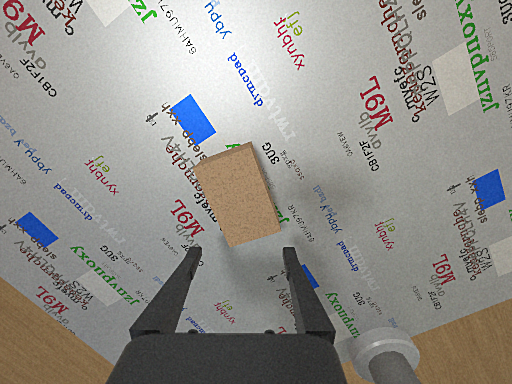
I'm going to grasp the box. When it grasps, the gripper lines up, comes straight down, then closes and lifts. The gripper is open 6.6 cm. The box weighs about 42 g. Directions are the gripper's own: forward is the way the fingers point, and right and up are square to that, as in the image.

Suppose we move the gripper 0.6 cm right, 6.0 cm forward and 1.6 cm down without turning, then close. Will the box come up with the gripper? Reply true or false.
false
